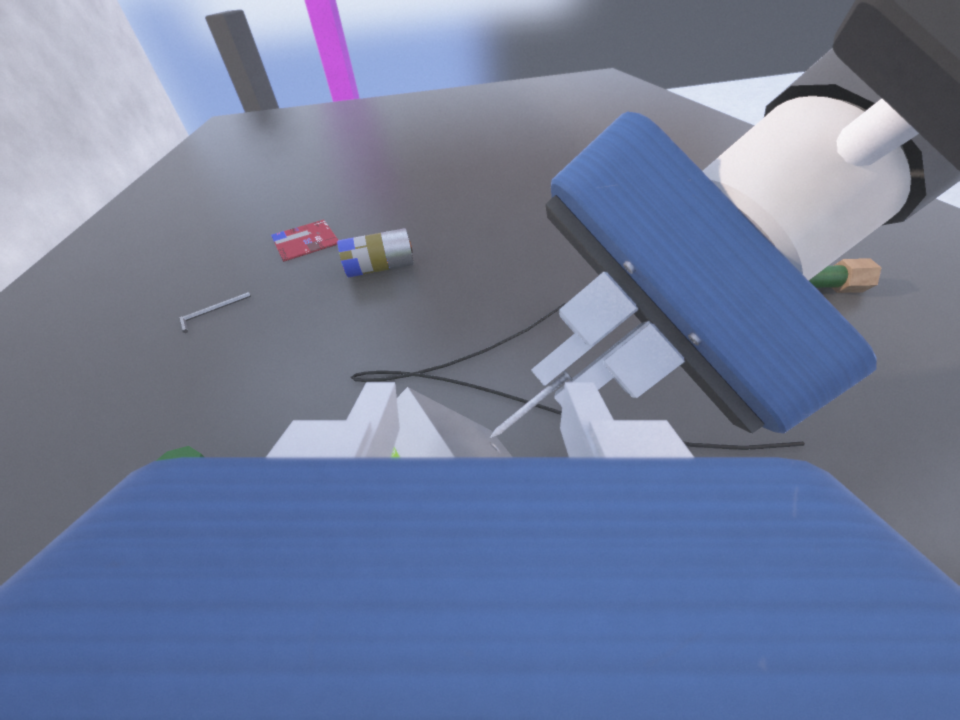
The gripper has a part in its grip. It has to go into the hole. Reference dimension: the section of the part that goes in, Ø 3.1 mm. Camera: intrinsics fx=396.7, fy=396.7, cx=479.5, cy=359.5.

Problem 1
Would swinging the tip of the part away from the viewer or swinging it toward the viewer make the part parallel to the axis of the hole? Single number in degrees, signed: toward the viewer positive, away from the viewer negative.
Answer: +5
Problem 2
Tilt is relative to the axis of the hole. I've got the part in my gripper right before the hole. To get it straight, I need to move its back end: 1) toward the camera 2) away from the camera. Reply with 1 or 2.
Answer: 2
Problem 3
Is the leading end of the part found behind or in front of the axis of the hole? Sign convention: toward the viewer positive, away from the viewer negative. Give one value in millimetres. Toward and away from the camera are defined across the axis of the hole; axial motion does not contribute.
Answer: +2.2
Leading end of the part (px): (489, 437)
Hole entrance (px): (495, 447)
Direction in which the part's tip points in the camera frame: [-0.74, 0.64, 0.19]
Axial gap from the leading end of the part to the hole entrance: 1.9 mm
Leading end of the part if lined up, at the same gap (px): (498, 444)
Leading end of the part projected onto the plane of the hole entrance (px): (486, 440)
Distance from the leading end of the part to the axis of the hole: 5.2 mm
